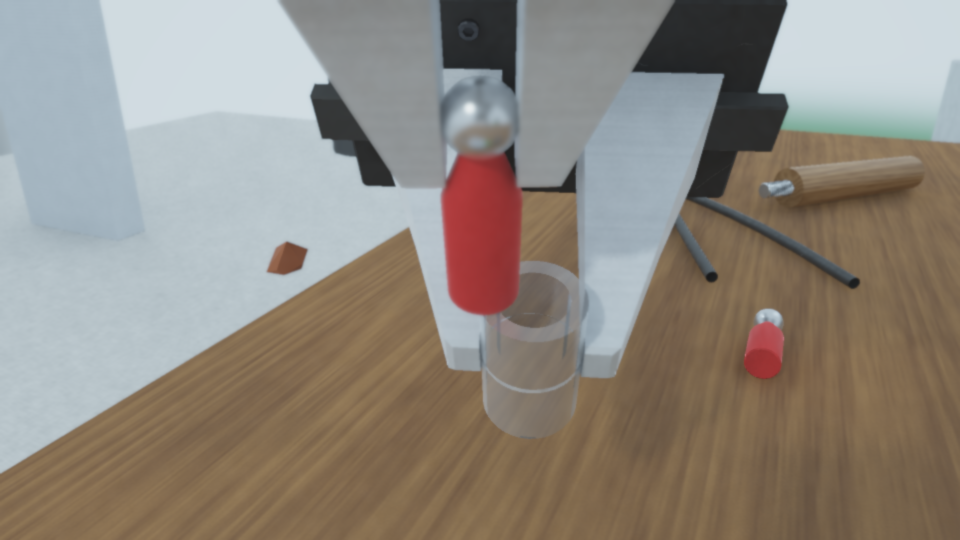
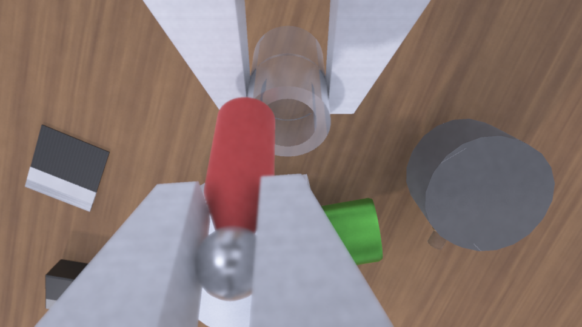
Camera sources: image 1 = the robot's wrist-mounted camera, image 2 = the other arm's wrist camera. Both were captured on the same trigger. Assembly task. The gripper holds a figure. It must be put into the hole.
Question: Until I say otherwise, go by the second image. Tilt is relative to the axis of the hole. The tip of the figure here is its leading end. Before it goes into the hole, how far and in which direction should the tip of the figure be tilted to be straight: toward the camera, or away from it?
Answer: 2° away from the camera

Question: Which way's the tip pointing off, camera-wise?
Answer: Toward the camera.

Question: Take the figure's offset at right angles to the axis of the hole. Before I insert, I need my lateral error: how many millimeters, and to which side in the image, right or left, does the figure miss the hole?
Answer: 8.8 mm, left
